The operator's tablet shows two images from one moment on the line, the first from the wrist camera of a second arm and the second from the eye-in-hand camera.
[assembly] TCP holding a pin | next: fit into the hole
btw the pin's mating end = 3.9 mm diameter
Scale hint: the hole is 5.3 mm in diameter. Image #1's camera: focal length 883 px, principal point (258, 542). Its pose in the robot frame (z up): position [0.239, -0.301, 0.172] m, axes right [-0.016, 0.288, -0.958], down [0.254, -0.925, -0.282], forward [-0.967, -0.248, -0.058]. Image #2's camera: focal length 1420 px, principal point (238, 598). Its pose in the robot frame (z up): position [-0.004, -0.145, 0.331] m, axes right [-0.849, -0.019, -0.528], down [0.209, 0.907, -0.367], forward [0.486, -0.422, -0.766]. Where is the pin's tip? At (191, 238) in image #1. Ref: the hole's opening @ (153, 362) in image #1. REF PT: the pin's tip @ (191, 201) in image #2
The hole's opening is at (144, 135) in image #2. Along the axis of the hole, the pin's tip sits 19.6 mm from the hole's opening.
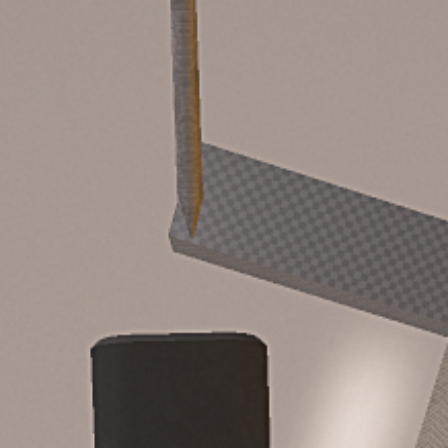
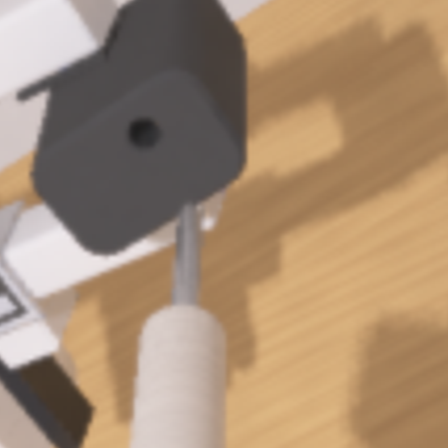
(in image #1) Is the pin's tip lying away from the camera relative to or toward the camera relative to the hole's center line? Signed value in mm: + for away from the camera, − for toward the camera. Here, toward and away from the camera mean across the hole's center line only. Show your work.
Image #1: tip at (191, 238), hole at (153, 362)
Image #2: tip at (191, 201), hole at (144, 135)
Let g be the gap along the axis, d the offset away from image #1's camera, and s the offset to the right in image #1
s ≈ 6.3 mm
In image #1 it looks 18.4 mm out along the axis: 0.99 g - 0.17 d = 18.4
In image #2 it looks 8.3 mm across the axis (right is positive): 0.71 d + 0.7 s = 8.3
Solving: g = 19.5 mm, d = 5.5 mm
So: 5.5
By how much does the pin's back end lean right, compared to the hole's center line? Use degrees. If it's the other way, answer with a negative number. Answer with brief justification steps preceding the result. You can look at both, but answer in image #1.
Tip at (191, 238)
30 mm back along its center line: (184, 36)
If it were straight, that would be at (184, 36)
The difference has a component of 0.0 px left
At about 6.66 px/mm, that's 0.0 / 6.66 = 0.0 mm
Its back end leans asin(0.0 / 30) = 0° that way
So: 0
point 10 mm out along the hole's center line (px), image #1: (151, 293)
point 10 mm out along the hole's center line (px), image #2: (141, 162)
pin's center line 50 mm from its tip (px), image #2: (181, 381)
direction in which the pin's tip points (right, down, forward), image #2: [0.00, -0.68, 0.74]
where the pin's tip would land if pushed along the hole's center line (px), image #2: (194, 146)
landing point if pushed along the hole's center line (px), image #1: (196, 367)
